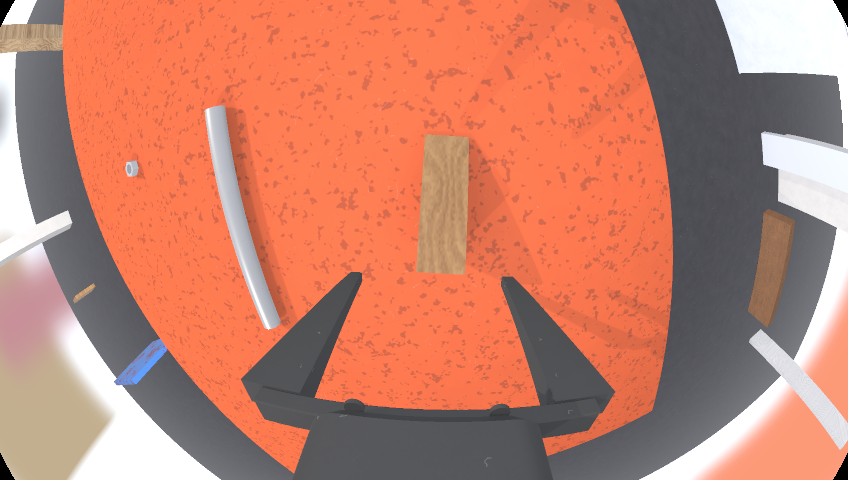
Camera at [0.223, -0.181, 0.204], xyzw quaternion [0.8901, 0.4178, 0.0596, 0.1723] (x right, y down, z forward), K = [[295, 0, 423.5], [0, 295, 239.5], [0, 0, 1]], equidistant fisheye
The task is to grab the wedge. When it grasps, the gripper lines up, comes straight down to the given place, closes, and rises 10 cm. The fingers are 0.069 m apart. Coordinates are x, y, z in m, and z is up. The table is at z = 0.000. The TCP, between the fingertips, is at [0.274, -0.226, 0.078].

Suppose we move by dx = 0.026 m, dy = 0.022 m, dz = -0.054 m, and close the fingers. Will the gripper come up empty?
Yes.

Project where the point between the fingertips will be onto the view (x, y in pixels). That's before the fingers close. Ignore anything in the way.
[482, 248]

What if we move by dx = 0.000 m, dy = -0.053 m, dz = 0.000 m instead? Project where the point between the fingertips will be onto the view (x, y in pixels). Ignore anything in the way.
[358, 330]

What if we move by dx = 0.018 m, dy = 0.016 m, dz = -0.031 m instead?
[473, 259]

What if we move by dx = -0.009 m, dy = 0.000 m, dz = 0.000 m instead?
[420, 266]

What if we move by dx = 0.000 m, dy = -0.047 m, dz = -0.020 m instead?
[371, 305]
